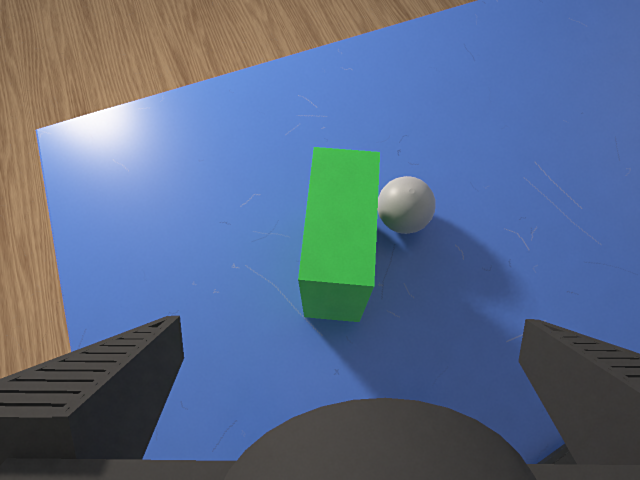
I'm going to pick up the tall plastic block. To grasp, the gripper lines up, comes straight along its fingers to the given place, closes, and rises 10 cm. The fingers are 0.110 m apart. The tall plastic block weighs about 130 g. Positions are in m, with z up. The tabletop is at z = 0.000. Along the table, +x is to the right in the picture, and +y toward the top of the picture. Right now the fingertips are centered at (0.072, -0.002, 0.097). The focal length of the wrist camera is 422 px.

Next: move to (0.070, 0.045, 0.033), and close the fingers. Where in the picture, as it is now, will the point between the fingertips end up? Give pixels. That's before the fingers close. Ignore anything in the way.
(336, 266)

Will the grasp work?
Yes
